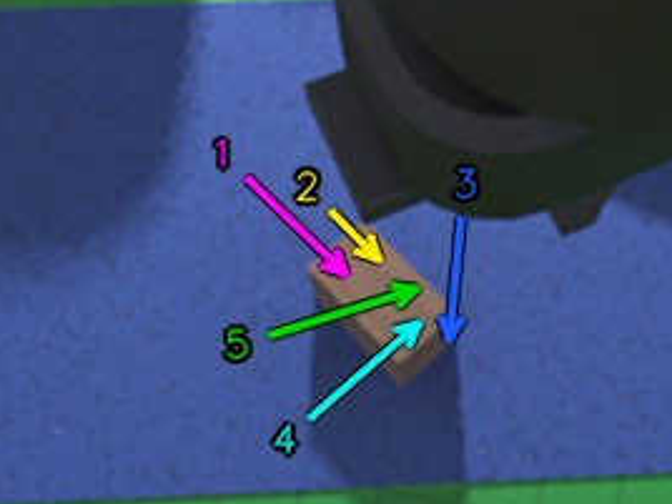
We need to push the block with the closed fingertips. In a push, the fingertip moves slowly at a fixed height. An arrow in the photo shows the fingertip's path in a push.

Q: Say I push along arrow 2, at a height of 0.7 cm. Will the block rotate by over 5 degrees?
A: Yes.
